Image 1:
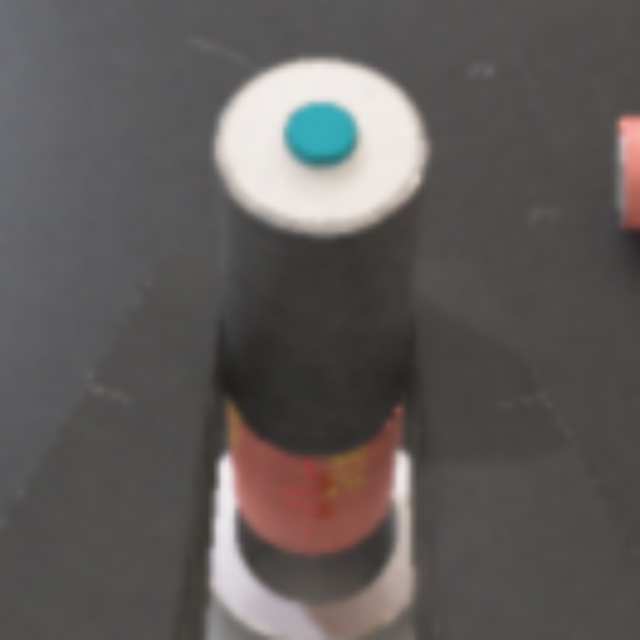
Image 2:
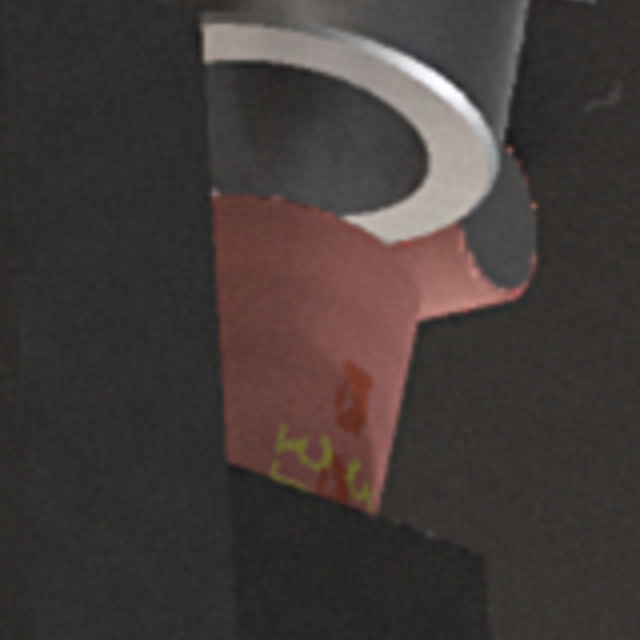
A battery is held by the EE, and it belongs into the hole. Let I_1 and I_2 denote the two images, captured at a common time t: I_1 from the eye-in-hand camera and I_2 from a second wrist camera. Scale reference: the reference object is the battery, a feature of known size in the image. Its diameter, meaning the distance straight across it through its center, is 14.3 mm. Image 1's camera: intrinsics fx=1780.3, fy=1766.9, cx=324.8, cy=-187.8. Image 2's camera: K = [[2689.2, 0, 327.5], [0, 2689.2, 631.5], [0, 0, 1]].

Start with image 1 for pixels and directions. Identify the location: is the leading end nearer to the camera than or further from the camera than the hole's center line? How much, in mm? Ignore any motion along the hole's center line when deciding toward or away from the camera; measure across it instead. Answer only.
1 mm further
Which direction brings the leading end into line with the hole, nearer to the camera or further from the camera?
nearer
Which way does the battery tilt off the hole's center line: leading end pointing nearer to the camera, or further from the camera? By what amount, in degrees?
1.6 degrees further
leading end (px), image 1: (313, 474)
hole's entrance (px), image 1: (316, 522)
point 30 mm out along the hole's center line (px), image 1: (320, 344)
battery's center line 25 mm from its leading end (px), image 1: (316, 328)
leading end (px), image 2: (281, 266)
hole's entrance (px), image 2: (285, 142)
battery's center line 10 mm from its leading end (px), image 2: (238, 446)
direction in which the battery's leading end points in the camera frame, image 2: [0.20, -0.91, 0.35]
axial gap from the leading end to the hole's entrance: 6 mm
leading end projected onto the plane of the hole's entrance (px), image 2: (305, 153)
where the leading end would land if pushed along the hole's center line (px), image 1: (312, 509)
